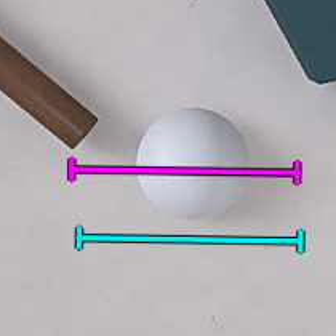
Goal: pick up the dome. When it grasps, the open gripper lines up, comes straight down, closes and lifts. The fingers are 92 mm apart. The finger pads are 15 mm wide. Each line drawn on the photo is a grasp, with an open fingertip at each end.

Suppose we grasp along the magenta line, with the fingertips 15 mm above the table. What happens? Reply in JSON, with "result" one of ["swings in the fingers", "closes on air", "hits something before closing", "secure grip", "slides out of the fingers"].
{"result": "slides out of the fingers"}
